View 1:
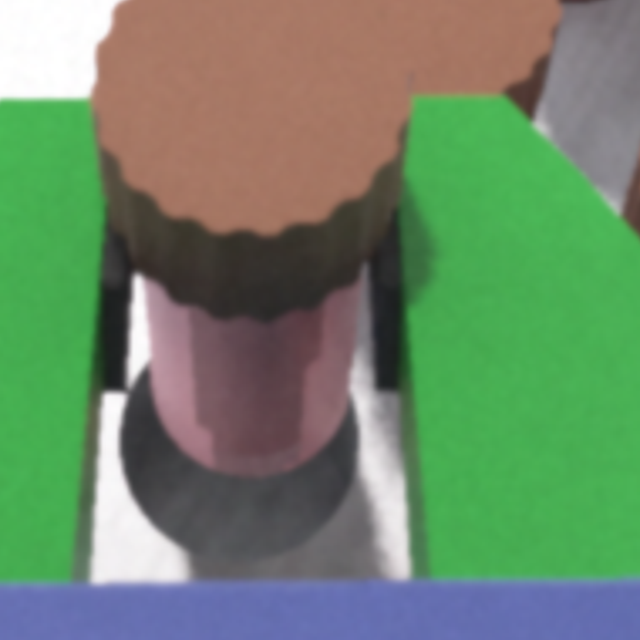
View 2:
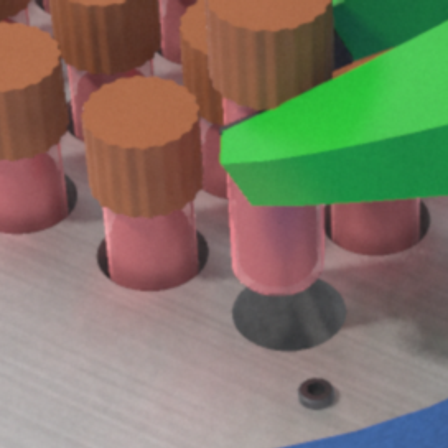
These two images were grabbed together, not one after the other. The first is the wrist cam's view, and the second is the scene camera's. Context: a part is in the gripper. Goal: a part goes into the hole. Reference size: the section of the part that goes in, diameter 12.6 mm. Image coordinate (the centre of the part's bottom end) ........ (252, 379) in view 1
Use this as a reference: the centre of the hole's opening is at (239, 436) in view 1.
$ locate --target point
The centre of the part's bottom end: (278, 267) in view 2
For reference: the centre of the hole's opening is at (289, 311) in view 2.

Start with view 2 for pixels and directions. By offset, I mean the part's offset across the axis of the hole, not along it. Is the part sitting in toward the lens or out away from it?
out
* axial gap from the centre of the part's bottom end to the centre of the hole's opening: 0.7 cm
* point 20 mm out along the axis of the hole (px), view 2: (285, 200)
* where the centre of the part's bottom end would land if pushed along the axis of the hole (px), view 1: (251, 416)
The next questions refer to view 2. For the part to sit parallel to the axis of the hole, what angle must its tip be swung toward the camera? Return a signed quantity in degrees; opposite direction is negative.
0
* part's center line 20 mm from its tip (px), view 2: (274, 152)
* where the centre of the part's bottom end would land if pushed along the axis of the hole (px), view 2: (280, 307)
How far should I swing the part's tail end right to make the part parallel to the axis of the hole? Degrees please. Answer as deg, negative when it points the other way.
0
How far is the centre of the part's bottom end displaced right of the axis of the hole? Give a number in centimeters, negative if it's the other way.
-0.1
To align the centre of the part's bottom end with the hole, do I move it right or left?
right
